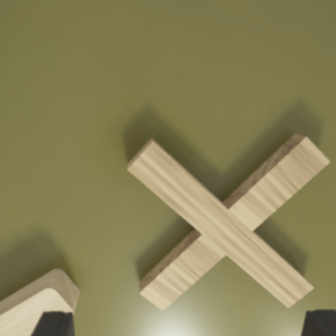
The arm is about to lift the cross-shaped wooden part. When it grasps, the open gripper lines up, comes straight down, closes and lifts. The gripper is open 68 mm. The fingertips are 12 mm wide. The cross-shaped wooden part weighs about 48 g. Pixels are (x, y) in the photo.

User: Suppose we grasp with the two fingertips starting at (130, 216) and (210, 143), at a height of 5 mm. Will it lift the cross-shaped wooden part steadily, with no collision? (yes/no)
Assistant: yes
